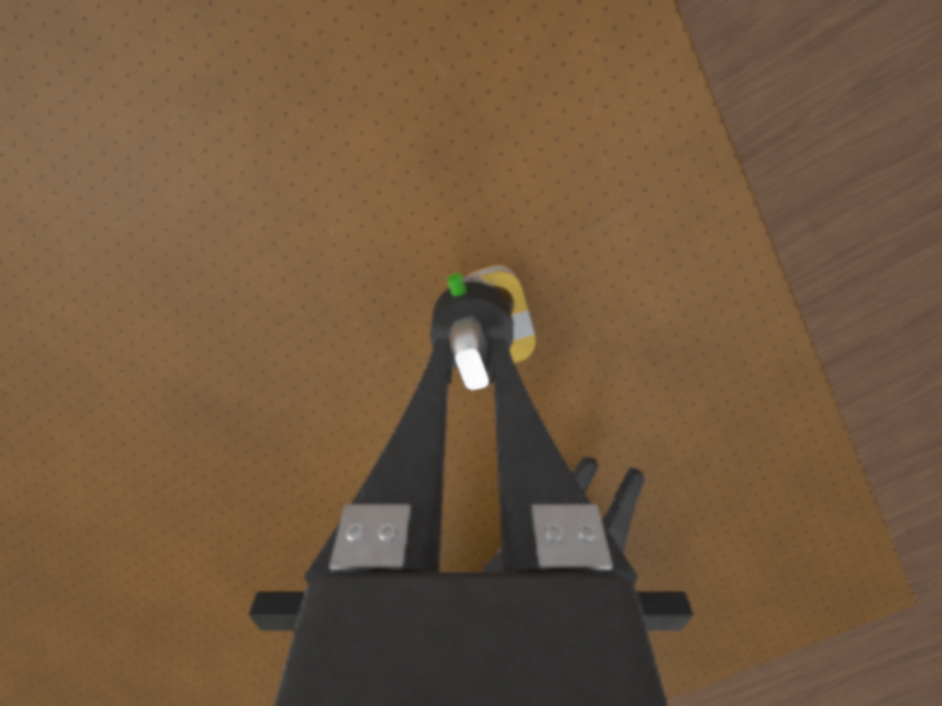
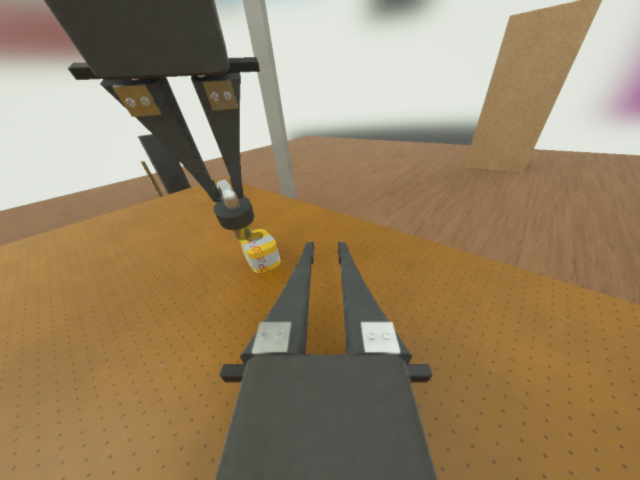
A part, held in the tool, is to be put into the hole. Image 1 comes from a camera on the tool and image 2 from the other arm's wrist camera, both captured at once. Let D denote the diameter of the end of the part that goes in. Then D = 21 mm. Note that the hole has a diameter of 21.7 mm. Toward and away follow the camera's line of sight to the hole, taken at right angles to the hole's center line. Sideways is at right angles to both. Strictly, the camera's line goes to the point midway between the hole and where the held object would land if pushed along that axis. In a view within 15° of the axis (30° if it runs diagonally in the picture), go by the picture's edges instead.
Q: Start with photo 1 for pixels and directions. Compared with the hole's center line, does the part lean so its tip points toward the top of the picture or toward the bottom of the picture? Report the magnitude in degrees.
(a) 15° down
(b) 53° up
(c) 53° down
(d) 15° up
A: d

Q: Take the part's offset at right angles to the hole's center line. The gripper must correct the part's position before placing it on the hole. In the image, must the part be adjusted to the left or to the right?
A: To the right

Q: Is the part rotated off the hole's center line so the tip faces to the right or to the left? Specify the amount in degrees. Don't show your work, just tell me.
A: Left, 1°

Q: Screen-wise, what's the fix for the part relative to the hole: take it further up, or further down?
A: Take it further down on the screen.

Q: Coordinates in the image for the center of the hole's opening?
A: (494, 305)

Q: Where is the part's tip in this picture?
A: (471, 293)

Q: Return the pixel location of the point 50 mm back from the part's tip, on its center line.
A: (471, 343)

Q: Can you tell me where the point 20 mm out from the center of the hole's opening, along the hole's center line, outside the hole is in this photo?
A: (496, 313)

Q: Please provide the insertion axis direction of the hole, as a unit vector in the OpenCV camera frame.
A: [0.01, -0.32, 0.95]

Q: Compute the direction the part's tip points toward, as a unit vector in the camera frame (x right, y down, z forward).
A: [0.00, -0.56, 0.83]

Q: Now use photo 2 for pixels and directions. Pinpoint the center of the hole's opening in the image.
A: (254, 236)

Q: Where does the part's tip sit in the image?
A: (243, 234)

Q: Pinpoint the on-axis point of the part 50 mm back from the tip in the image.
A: (230, 201)

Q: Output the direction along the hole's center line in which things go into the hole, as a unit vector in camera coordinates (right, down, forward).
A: [0.07, 0.81, 0.59]

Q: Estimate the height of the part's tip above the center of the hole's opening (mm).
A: 2.8 mm

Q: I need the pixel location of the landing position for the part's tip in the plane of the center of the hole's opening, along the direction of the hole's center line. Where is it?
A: (244, 236)

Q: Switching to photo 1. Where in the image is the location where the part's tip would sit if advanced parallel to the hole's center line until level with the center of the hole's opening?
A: (471, 292)
